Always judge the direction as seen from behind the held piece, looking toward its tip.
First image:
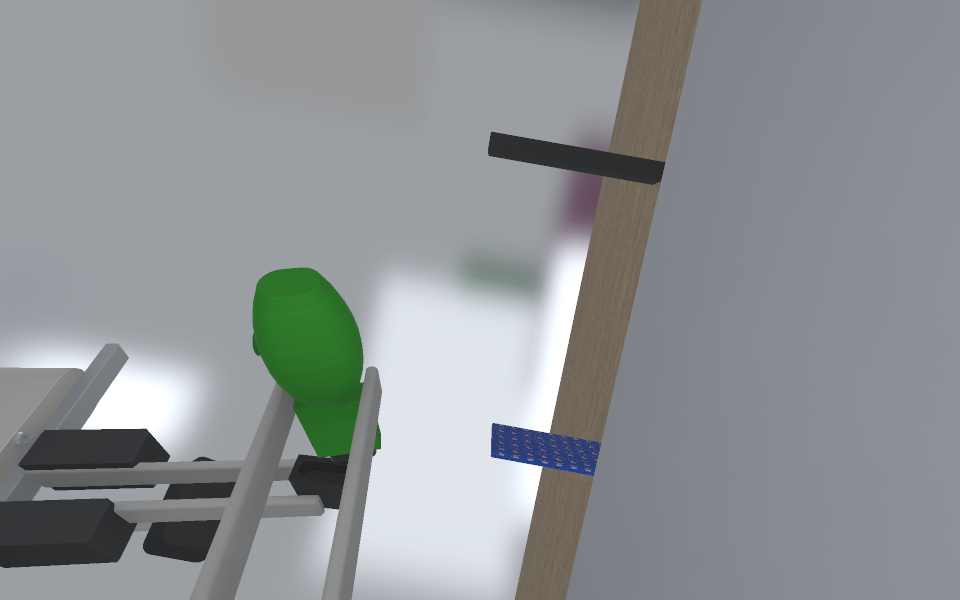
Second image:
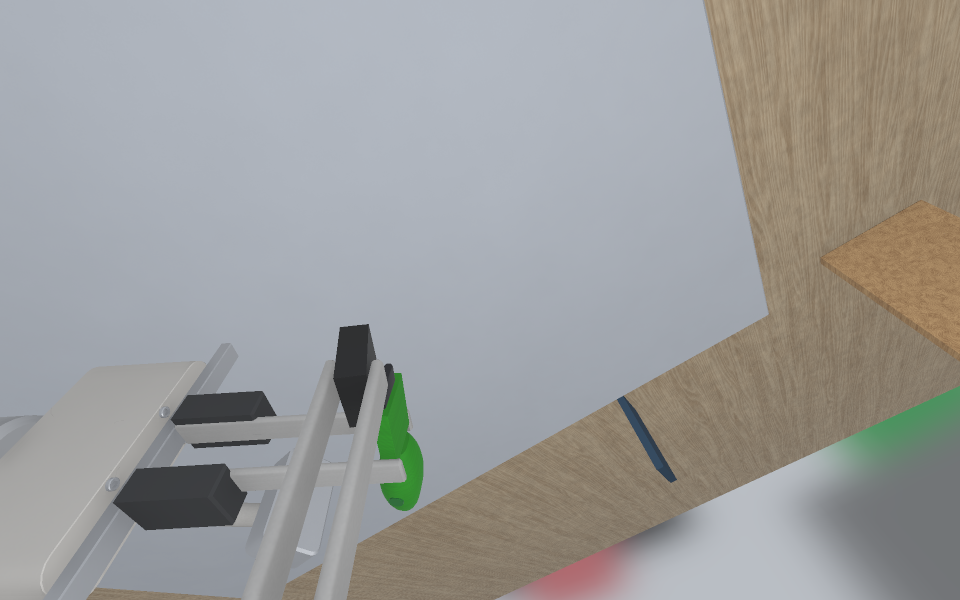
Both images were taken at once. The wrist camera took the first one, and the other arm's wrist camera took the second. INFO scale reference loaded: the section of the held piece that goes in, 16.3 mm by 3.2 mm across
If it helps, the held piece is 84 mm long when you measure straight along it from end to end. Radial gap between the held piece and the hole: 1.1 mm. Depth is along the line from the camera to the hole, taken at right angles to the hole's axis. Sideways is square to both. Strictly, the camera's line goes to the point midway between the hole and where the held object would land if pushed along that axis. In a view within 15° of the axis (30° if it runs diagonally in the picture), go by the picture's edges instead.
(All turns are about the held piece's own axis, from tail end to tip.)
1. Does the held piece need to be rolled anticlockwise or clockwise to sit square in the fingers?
clockwise
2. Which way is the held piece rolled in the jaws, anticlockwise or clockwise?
anticlockwise
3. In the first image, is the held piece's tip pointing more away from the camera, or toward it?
away
